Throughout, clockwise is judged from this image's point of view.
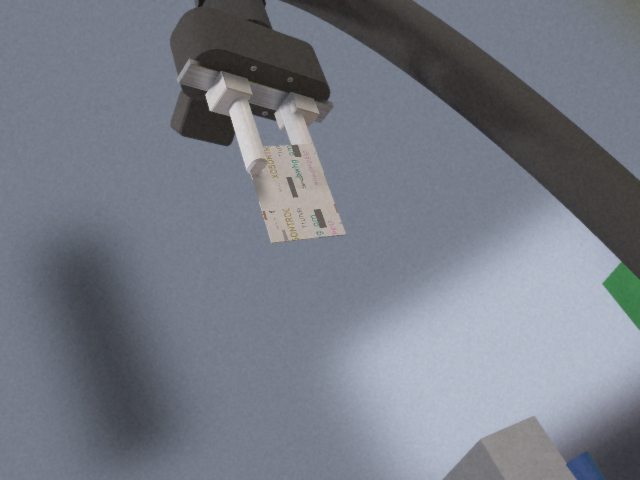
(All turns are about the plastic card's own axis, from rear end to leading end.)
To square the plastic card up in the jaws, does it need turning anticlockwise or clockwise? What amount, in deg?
22° clockwise

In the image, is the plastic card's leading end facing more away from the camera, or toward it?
toward
